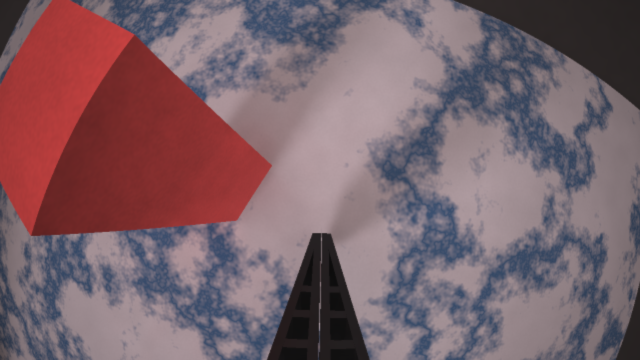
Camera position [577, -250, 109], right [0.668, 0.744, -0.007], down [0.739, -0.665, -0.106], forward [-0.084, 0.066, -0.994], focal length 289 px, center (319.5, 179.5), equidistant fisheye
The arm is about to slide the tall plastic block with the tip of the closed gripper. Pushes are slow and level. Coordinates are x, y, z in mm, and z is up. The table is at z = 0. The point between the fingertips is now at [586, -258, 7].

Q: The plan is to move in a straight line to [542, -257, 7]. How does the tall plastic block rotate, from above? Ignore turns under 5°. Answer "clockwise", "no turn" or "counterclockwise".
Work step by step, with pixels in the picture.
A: The push goes from [321, 246] to [244, 152].
In the picture, it goes mostly up.
The center of mass is at [175, 154]. Projected to the push's height, it's at [222, 173].
The push's line passes right of the center of mass.
Pushing up, right of the center of mass, turns it counterclockwise.
Answer: counterclockwise
